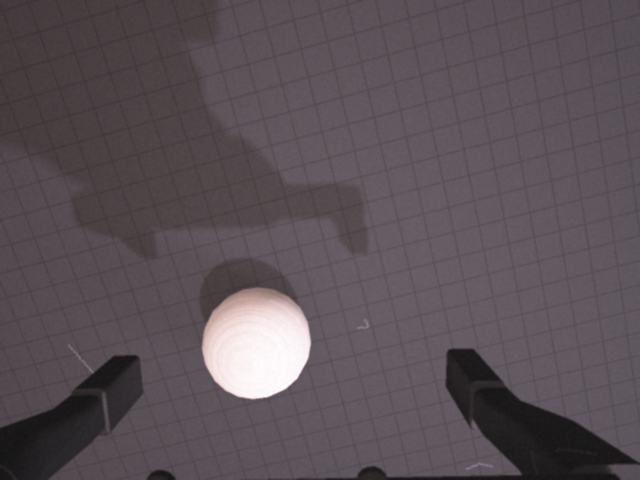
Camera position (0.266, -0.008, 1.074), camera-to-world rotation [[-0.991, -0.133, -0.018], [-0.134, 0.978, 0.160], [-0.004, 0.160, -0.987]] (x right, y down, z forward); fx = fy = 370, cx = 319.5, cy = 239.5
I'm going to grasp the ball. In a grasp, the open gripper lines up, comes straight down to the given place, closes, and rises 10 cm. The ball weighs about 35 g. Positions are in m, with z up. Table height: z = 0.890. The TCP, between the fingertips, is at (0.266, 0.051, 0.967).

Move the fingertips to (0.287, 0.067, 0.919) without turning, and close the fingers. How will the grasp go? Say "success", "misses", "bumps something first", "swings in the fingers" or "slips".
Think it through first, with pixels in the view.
Open fingertips: (147, 344) and (358, 340)
Their height above the table: 0.029 m
Way in: clear.
The fingers overlap it by 0.020 m from their tips.
Width at the pads: 0.046 m
Once gripped, the pads press on it about 10° from head-on.
Weight: about 35 g
Center of mass: (257, 340), 0.002 m horizontally from the middle of where it's gripped
The pads can hold that.
Answer: success
